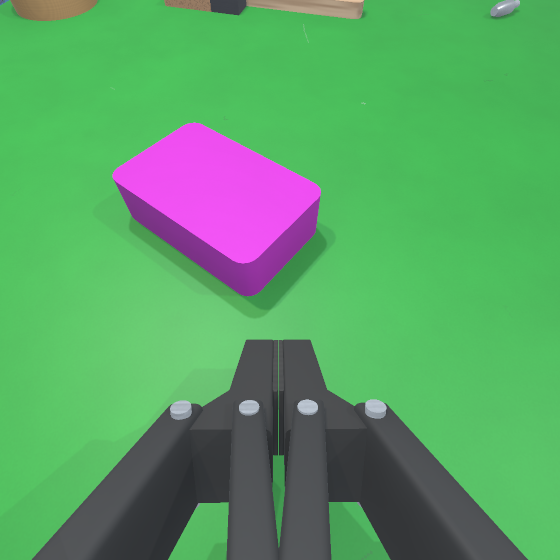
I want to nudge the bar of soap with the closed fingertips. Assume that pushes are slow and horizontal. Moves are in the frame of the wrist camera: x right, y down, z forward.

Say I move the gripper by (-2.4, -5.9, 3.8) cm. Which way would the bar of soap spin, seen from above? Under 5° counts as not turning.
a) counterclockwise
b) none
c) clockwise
b

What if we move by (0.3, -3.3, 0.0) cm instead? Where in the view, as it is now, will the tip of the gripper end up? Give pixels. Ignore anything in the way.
(286, 267)

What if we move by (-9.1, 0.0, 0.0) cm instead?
(4, 368)
